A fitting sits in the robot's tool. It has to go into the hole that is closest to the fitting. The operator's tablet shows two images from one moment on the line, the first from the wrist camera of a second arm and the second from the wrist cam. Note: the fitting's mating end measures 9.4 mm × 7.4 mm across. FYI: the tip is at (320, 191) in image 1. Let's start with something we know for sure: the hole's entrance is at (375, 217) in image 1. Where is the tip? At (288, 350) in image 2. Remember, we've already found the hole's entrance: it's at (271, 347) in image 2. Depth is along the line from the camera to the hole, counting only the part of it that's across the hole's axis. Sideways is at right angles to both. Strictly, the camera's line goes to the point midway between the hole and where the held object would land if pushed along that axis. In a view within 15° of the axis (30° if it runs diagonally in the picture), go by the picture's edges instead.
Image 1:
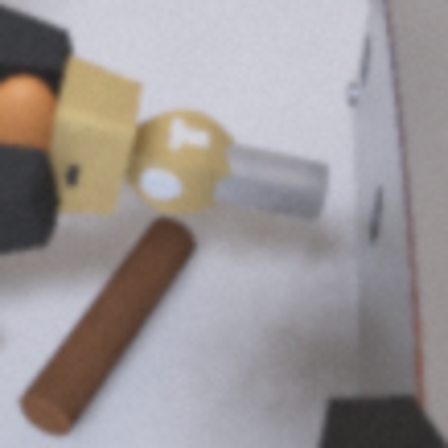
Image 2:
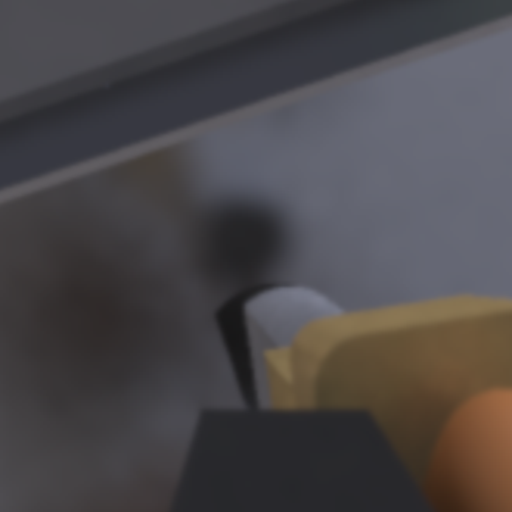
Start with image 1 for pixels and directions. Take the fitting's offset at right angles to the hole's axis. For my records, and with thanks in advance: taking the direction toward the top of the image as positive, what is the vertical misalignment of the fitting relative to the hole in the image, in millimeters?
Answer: +3 mm

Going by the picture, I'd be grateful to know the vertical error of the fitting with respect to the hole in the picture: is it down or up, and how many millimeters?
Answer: Up, 3 mm

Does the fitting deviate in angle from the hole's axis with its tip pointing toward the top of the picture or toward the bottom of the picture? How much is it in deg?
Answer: Down, 5°

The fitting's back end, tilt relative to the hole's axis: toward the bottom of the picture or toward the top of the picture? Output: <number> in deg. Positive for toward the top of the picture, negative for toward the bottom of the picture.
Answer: 5

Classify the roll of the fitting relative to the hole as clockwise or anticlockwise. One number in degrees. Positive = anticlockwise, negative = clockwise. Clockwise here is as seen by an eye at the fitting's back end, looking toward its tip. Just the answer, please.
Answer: -11

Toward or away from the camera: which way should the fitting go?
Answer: Away from the camera

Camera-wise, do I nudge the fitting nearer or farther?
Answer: farther

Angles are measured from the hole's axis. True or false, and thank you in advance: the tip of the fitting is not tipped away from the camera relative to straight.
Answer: False
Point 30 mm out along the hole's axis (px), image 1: (190, 196)
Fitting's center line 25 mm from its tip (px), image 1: (163, 158)
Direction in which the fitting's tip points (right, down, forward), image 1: [0.98, 0.19, 0.06]
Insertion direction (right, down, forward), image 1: [0.99, 0.11, -0.12]
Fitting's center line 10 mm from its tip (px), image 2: (322, 391)
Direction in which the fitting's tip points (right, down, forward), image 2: [0.00, -0.10, 0.99]
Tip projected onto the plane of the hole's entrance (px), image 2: (261, 293)
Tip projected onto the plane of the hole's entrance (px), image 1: (381, 198)
